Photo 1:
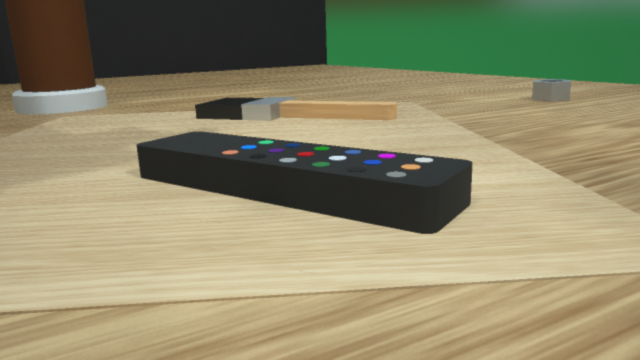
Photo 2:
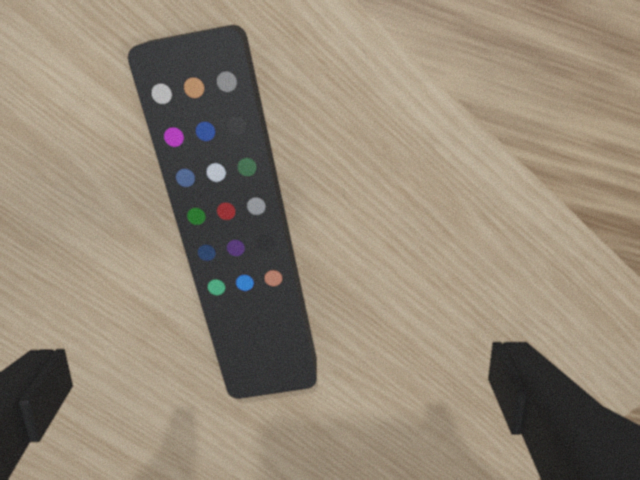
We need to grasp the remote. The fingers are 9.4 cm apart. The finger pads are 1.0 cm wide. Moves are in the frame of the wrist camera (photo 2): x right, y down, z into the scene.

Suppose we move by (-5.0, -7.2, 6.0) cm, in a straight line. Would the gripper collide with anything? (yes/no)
no

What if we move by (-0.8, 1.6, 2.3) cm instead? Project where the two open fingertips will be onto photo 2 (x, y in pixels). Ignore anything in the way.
(75, 406) and (432, 401)

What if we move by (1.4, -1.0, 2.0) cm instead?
(155, 310) and (518, 304)

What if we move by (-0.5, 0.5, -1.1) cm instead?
(22, 401) and (479, 394)

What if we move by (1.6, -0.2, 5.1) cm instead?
(190, 326) and (492, 321)

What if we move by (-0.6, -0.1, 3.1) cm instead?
(94, 337) and (433, 332)

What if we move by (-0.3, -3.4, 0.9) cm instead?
(75, 214) and (467, 208)
